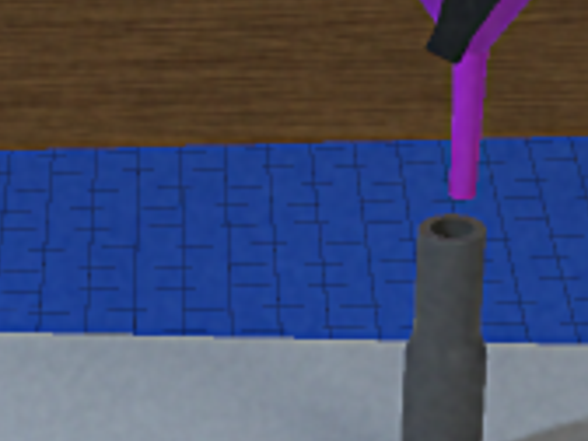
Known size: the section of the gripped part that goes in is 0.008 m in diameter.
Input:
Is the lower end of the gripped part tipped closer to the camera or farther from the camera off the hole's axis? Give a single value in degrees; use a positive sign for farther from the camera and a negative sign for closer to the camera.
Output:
-1
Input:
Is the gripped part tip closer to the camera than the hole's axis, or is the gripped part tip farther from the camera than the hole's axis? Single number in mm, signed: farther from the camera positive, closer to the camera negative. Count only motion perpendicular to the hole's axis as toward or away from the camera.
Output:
5.5
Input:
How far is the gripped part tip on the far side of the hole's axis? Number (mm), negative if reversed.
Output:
5.5
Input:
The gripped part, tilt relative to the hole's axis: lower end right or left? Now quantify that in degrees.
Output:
0 degrees
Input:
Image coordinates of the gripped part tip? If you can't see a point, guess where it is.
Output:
(462, 194)
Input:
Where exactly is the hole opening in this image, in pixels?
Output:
(452, 227)
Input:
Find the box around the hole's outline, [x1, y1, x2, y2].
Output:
[429, 218, 474, 237]
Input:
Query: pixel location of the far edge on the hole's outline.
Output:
(452, 218)
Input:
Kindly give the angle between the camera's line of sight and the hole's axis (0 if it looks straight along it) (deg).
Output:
65
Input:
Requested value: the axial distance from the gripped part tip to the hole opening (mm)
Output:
6.4
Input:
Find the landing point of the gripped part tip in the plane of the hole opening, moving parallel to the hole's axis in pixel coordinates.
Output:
(461, 218)
